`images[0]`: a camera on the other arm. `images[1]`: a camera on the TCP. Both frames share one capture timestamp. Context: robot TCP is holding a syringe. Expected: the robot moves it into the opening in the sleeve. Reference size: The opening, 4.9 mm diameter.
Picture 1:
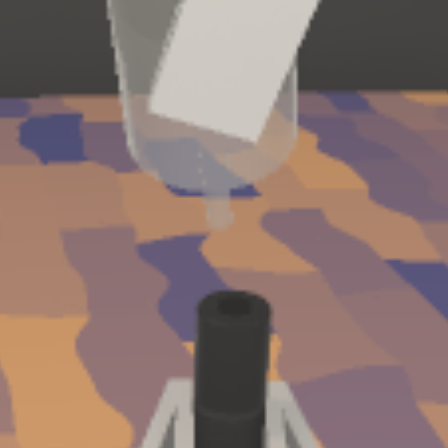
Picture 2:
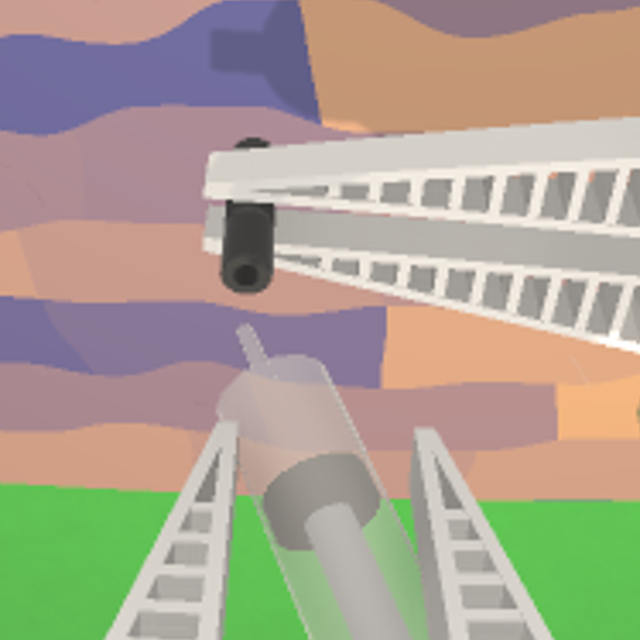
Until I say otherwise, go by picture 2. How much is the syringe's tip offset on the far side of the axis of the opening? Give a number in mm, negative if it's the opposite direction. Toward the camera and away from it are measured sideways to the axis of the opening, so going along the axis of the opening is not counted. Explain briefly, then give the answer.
Picture 2: tip at (244, 329), opening at (246, 275)
Picture 1: tip at (219, 222), opening at (234, 306)
Let g be the gap along the axis, d the offset away from picture 2's camera, and s the offset to the right in picture 2
s ≈ 0.3 mm
In picture 2 it looks 9.3 mm out along the axis: 0.64 g + 0.77 d = 9.3
In picture 1 it looks 10.2 mm out along the axis: 0.88 g - 0.02 d - 0.48 s = 10.2
Solving: g = 11.8 mm, d = 2.3 mm
=> 2.3
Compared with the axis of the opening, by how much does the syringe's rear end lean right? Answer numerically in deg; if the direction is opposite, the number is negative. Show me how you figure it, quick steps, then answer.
Tip at (244, 329)
50 mm back along its center line: (351, 570)
If it were straight, that would be at (229, 564)
The difference has a component of 124.3 px right
At about 6.87 px/mm, that's 124.3 / 6.87 = 18.1 mm
Its rear end leans asin(18.1 / 50) = 21° that way, so its tip points left
=> 21
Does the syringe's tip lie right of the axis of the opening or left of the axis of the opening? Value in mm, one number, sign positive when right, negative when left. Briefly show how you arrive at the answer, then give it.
Tip at (244, 329), opening at (246, 275)
Gap along the axis ≈ 11.8 mm
Pushed straight in, it lands at (247, 285)
Its miss has a component of 1.4 px right
Scale that way ≈ 5.54 px/mm
Offset = 1.4 / 5.54 = 0.3 mm
=> 0.3
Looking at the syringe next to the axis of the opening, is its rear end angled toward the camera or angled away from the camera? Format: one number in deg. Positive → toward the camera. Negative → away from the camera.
-6
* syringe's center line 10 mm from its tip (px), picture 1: (214, 163)
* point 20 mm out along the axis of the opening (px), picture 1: (241, 159)
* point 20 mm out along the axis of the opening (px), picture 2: (241, 352)
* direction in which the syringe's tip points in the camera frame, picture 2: [-0.31, -0.67, 0.67]
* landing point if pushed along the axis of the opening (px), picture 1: (216, 306)
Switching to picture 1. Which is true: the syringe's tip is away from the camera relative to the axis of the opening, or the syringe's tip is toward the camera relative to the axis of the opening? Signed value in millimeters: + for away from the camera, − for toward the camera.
-0.3
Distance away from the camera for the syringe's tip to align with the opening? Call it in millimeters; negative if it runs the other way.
0.3
